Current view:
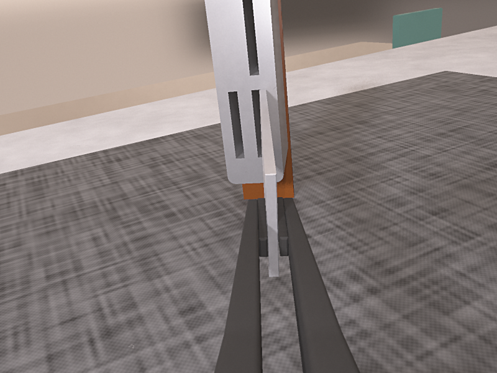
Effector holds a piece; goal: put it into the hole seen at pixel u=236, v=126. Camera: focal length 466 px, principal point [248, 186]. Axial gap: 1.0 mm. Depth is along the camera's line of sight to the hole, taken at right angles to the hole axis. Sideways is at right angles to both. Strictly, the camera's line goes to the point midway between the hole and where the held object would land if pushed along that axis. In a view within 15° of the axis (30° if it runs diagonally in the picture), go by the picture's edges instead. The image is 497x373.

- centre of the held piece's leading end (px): [263, 123]
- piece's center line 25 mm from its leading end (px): [265, 140]
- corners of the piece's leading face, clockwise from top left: [259, 89], [265, 89], [268, 154], [262, 155]
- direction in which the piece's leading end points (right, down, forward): [0.01, -0.40, 0.92]
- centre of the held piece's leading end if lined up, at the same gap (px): [236, 126]
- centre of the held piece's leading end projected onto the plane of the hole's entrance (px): [264, 122]

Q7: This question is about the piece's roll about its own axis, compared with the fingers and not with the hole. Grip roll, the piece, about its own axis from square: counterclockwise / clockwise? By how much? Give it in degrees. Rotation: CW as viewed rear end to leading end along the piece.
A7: 0.0 degrees

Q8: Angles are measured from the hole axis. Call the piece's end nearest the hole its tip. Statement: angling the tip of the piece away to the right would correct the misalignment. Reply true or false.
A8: true

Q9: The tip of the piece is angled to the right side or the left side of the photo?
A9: It is angled to the left side.

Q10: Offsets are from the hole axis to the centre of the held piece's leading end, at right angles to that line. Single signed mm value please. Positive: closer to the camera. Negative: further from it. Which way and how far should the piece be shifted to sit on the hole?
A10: -7

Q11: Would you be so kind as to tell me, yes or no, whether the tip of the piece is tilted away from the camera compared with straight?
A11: Yes

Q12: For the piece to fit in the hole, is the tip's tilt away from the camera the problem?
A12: Yes

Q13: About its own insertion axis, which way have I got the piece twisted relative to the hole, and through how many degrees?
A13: Clockwise, through 3.0 degrees.
